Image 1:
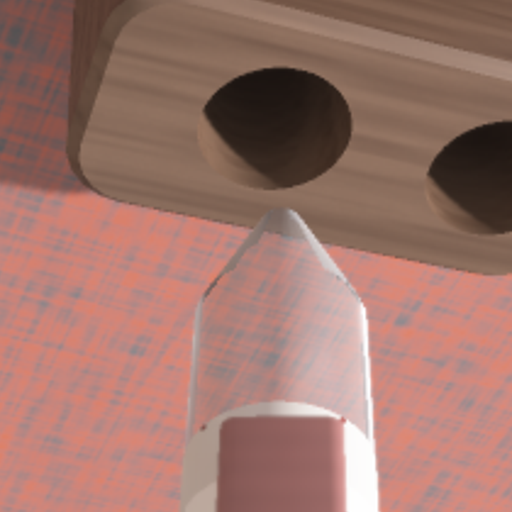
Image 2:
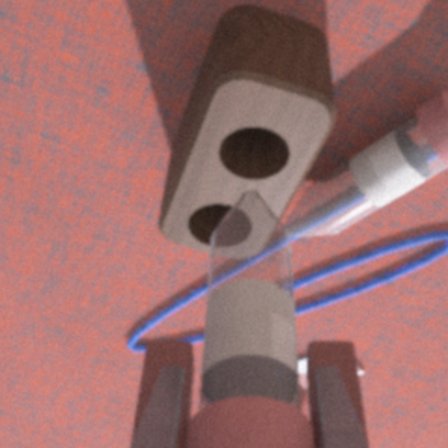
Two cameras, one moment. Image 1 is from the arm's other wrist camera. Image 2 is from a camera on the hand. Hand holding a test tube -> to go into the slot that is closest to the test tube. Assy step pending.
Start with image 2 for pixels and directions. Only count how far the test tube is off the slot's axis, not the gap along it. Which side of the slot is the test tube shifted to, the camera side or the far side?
The camera side, 0.7 mm.
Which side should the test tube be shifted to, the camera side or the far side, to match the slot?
The far side, 0.7 mm.
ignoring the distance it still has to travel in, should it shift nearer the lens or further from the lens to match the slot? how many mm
further from the lens, 0.7 mm
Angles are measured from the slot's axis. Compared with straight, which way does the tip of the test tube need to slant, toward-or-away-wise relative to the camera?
Toward the camera
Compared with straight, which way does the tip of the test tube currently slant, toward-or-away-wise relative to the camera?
Away from the camera
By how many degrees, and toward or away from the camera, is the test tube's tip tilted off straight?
5 degrees, away from the camera.
